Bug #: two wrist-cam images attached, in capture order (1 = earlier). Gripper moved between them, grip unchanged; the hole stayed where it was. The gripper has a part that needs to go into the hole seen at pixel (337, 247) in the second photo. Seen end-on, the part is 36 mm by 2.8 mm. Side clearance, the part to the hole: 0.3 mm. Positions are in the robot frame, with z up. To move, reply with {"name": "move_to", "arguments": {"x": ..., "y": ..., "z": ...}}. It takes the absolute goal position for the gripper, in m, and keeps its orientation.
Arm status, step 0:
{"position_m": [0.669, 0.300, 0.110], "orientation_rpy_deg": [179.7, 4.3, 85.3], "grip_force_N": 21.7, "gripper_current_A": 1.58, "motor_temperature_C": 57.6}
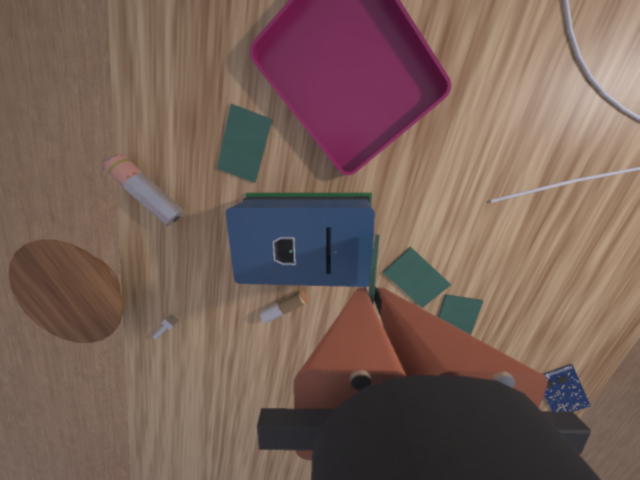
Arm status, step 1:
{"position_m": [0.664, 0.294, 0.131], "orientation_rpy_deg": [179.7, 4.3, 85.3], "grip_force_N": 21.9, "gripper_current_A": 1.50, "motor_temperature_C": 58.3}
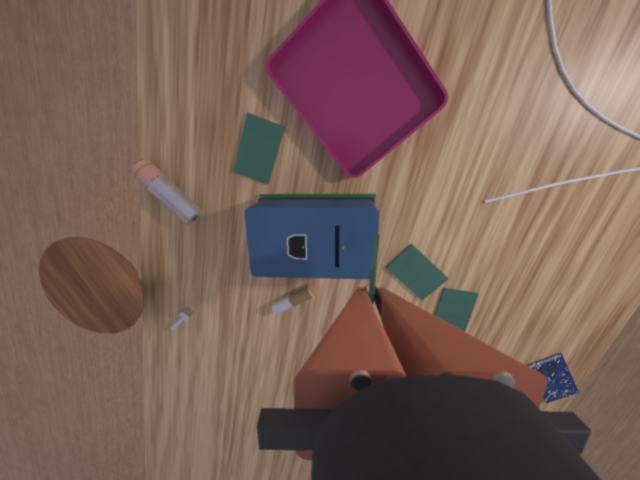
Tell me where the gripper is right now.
[0.664, 0.294, 0.131]
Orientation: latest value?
[179.7, 4.3, 85.3]
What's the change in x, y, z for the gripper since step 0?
[-0.005, -0.006, 0.021]
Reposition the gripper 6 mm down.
{"name": "move_to", "arguments": {"x": 0.664, "y": 0.294, "z": 0.125}}
